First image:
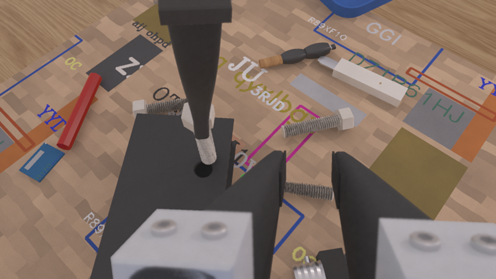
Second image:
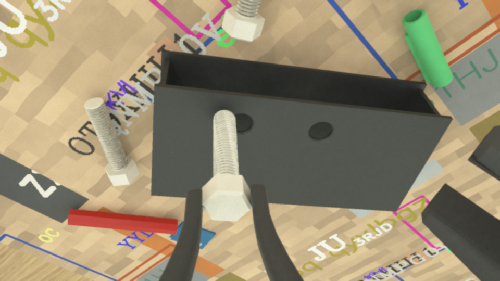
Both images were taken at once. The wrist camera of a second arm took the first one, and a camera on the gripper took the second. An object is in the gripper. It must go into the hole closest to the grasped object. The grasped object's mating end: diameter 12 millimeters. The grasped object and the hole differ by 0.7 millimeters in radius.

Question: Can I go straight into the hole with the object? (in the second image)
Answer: Not yet. Move the object 8.7 mm to the right and 4.7 mm away from the viewer. Then push it straight in.
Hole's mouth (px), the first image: (203,168)
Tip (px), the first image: (208,157)
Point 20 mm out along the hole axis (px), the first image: (199,156)
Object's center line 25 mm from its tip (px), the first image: (204,141)
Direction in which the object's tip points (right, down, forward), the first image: [0.02, 0.51, 0.86]
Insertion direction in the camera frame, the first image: [0.02, 0.51, 0.86]
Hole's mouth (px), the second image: (240,124)
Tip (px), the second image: (224,118)
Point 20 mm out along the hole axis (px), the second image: (242,148)
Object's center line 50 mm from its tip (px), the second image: (226,185)
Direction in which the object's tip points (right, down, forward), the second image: [-0.07, -0.64, 0.77]
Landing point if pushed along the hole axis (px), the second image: (224,118)
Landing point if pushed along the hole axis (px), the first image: (208,158)
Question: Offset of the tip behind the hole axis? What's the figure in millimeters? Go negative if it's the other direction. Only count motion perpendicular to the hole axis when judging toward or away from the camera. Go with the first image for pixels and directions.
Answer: 7.7
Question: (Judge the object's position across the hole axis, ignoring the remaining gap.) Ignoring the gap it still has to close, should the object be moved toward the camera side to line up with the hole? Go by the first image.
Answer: Yes
